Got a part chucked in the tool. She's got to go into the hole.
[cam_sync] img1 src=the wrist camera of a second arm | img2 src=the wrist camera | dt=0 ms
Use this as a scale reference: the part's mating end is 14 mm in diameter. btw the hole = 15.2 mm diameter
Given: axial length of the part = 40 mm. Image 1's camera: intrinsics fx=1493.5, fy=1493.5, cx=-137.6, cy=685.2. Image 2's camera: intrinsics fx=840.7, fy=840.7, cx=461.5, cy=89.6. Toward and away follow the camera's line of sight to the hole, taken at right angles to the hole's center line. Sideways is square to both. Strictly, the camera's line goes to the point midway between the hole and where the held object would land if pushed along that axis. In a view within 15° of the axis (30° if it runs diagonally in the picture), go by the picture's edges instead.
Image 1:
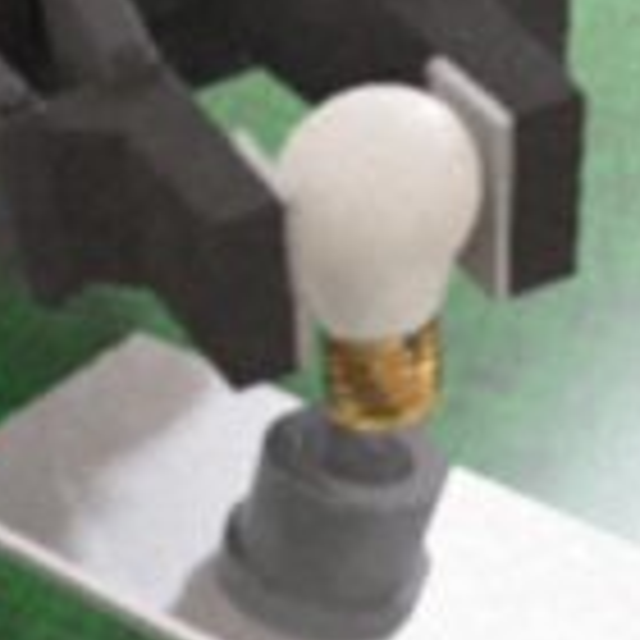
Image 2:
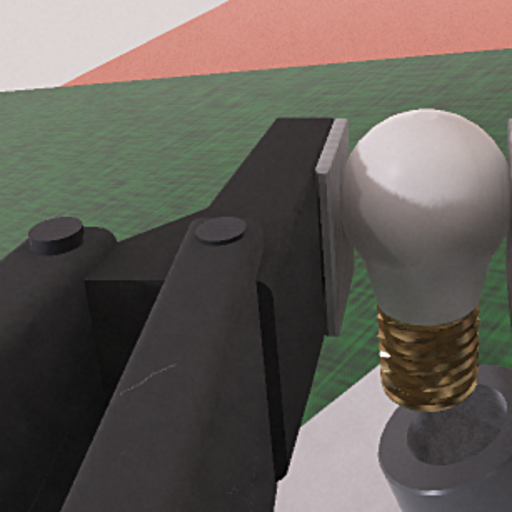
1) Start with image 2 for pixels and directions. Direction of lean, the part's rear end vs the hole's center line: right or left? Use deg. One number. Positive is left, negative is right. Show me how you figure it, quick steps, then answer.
Lower end at [429, 380]
30 mm back along its center line: [426, 186]
If it were straight, that would be at [349, 199]
The difference has a component of 75.0 px right
At about 7.86 px/mm, that's 75.0 / 7.86 = 9.5 mm
Its rear end leans asin(9.5 / 30) = 18° that way, so its lower end points left
Answer: -18
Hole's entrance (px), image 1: [356, 451]
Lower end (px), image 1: [382, 397]
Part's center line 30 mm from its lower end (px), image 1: [371, 184]
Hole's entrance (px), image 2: [456, 422]
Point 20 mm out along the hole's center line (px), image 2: [407, 310]
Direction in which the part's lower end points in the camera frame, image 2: [0.00, 0.94, 0.33]
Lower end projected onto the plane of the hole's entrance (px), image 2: [449, 424]
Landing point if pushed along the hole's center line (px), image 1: [364, 451]
